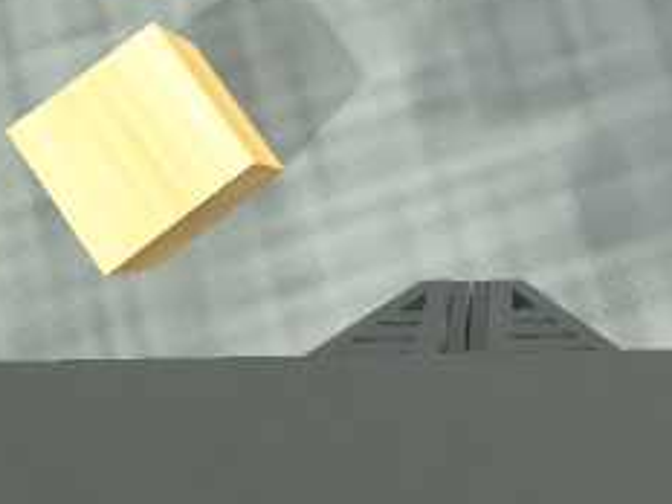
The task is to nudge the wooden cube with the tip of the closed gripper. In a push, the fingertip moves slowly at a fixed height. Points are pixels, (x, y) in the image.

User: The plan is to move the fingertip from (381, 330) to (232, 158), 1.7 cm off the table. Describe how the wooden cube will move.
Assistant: It slides, and turns counterclockwise by about 25° (seen from above).
